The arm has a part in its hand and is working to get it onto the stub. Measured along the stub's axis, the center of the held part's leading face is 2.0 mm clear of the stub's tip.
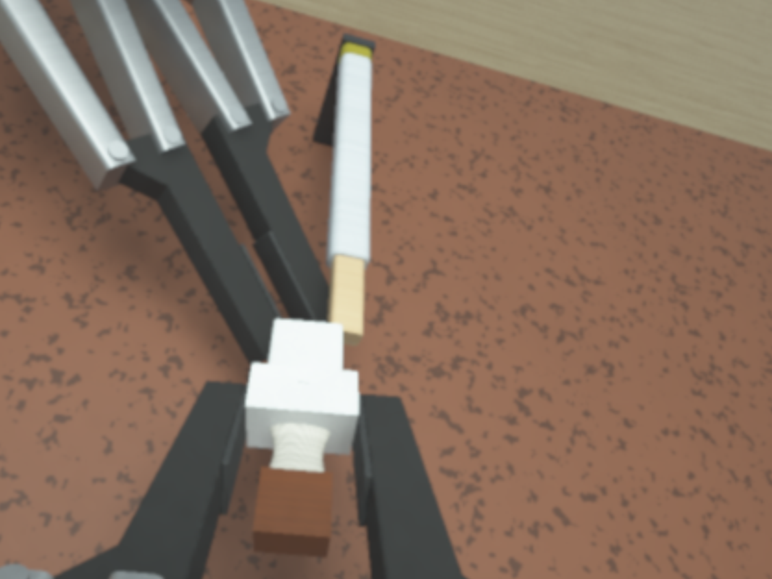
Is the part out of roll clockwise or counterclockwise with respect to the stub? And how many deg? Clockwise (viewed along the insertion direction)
Counterclockwise, 11.3°

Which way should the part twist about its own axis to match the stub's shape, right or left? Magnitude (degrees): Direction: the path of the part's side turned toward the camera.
Right, 11.3°

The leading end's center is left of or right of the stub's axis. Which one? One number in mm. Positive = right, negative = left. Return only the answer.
-9.5

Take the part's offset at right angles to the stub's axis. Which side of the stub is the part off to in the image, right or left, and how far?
Left, 9.5 mm

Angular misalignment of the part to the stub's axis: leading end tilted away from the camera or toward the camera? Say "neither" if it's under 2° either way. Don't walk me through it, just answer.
Away

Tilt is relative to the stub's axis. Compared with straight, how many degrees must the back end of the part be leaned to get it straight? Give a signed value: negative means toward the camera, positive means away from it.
+9.8°

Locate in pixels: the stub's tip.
(344, 337)

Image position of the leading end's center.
(307, 340)

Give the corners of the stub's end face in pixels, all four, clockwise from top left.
(331, 328), (364, 334), (357, 346), (325, 340)

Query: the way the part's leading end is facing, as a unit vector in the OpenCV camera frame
[0.07, -0.72, 0.69]

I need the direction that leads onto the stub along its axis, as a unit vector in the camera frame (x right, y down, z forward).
[0.08, -0.82, 0.56]

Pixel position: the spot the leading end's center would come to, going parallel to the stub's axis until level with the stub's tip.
(307, 333)

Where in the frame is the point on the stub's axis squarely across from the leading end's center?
(344, 344)

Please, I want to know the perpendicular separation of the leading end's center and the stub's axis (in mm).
9.5 mm
